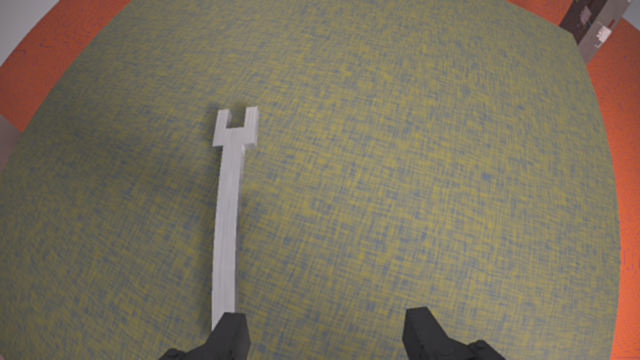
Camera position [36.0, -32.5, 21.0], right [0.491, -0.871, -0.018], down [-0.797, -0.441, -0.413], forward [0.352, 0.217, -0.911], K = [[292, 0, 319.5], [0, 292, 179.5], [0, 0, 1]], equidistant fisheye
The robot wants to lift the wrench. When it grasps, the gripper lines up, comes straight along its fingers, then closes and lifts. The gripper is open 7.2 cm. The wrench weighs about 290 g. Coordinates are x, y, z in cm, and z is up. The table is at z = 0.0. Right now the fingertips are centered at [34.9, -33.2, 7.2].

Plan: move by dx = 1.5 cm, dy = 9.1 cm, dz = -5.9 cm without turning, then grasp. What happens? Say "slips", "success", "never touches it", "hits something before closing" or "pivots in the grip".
success

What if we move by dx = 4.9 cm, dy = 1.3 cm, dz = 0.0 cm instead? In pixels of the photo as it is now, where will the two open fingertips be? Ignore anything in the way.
[279, 229] and [423, 223]

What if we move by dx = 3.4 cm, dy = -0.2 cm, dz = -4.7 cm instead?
[297, 280] and [410, 274]

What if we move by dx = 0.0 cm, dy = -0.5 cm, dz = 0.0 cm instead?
[256, 334] and [412, 328]
